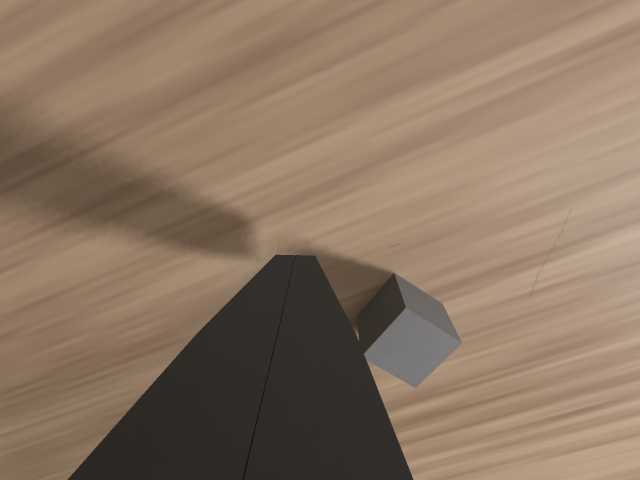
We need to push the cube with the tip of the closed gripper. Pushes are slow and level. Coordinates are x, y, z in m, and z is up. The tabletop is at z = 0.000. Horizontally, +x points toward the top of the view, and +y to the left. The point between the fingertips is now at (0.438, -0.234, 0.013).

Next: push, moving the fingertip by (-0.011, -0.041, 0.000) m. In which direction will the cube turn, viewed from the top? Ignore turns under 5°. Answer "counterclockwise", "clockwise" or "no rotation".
clockwise

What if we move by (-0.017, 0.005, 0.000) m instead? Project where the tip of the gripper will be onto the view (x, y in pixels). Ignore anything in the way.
(283, 314)

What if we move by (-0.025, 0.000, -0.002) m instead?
(297, 327)
